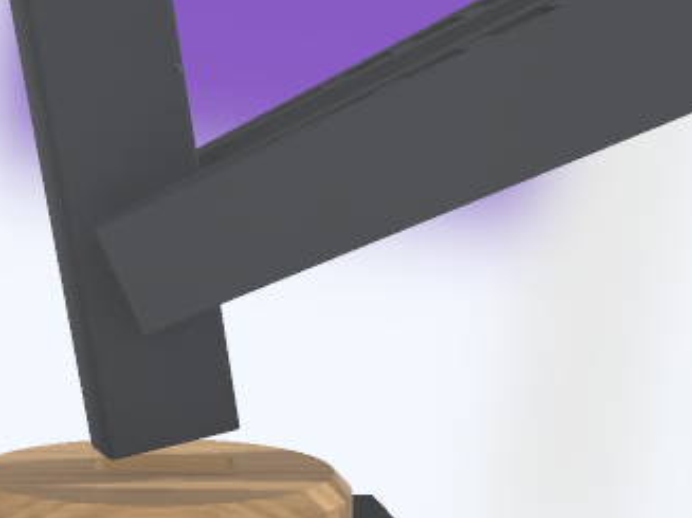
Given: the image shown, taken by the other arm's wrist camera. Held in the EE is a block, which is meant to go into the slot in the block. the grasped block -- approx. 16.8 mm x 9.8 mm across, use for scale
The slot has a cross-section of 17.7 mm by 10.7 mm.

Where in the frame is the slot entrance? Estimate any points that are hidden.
(164, 462)
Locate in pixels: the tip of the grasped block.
(165, 437)
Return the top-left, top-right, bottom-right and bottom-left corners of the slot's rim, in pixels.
(97, 455), (231, 455), (237, 470), (93, 470)
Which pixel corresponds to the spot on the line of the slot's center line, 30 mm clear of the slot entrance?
(164, 224)
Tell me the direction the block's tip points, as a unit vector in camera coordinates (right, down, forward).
[0.17, 0.96, 0.20]
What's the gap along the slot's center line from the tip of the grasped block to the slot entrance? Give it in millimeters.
4.2 mm
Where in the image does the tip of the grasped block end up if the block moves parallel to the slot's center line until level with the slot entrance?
(165, 471)
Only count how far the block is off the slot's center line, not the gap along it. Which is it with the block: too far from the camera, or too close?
Too close to the camera, 6.0 mm.
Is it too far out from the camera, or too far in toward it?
Too far in toward the camera, 6.0 mm.
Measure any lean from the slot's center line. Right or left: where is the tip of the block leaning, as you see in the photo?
right
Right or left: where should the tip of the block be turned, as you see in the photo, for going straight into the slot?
left
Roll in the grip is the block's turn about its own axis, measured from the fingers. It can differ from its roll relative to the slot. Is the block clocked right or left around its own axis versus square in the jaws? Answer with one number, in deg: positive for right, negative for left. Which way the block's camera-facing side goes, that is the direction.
13
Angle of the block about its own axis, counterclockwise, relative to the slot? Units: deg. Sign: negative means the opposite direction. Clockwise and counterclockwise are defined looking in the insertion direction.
18
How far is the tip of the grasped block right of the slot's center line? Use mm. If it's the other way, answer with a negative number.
0.1
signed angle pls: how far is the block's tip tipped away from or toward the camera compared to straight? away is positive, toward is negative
+5°
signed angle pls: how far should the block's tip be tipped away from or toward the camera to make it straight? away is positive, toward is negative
-5°
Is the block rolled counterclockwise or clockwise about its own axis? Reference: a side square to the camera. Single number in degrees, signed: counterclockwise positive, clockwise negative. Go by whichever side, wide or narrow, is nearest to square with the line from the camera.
17
